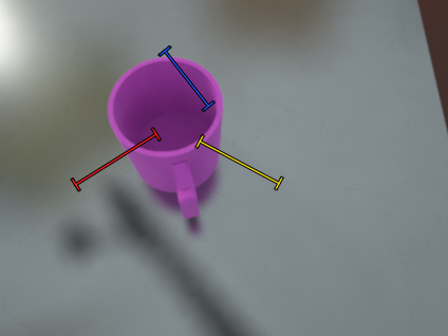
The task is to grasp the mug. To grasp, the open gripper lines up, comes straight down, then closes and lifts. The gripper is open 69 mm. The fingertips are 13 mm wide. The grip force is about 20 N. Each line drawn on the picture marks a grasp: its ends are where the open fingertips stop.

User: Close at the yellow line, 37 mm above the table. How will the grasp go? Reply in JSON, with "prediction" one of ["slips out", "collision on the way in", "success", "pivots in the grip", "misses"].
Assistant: {"prediction": "success"}
